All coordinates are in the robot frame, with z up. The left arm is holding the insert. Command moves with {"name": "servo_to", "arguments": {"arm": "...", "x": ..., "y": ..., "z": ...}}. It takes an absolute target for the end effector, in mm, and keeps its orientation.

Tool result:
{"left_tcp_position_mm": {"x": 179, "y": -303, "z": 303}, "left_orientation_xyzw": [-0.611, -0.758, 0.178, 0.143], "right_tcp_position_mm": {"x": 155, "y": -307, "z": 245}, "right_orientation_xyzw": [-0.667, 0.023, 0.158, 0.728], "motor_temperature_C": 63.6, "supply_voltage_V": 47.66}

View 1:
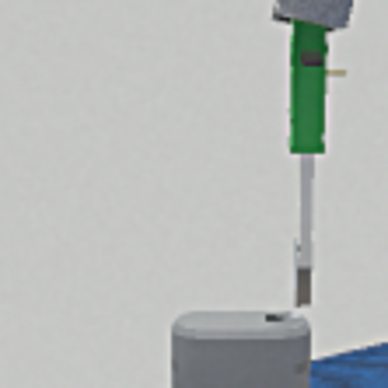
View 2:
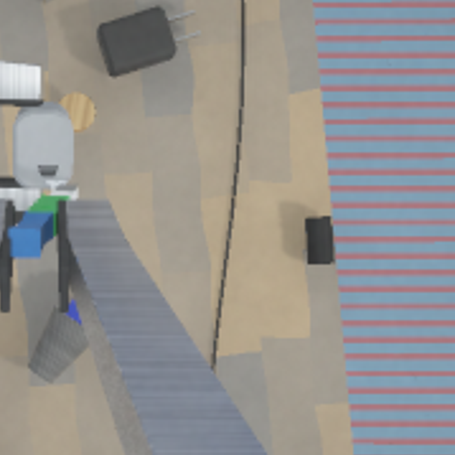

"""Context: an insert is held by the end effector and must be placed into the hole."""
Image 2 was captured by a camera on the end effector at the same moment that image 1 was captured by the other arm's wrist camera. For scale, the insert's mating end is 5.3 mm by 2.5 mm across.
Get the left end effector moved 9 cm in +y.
{"name": "servo_to", "arguments": {"arm": "left", "x": 179, "y": -213, "z": 303}}
